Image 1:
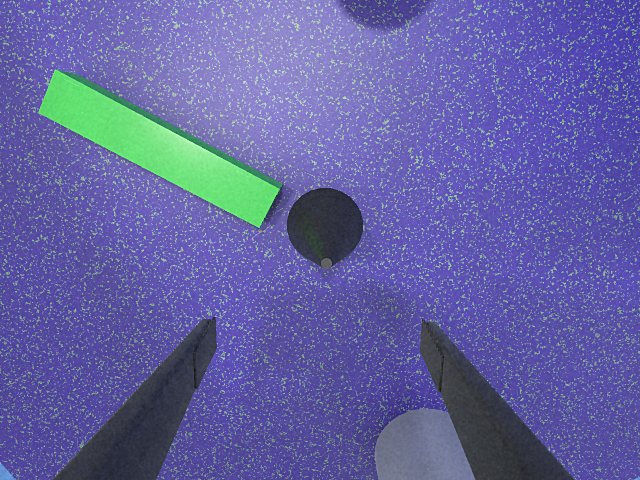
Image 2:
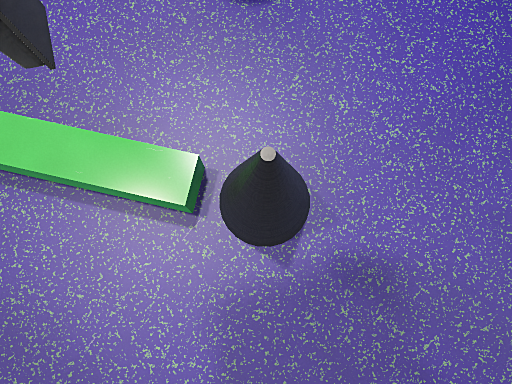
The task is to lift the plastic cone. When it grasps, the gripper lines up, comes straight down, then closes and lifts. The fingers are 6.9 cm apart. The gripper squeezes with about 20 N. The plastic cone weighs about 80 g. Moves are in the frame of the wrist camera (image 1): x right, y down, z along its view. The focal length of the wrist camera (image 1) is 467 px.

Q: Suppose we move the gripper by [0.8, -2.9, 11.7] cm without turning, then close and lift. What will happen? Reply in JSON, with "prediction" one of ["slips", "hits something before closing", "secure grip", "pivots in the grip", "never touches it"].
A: {"prediction": "secure grip"}

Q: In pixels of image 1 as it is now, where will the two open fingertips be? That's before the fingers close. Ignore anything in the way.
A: [274, 244] and [391, 245]

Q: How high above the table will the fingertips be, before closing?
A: 6.7 cm

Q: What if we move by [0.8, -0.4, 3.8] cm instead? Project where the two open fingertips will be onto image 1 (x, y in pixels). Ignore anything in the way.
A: [255, 304] and [419, 307]

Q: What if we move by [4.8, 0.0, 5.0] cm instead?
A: [349, 310] and [504, 312]
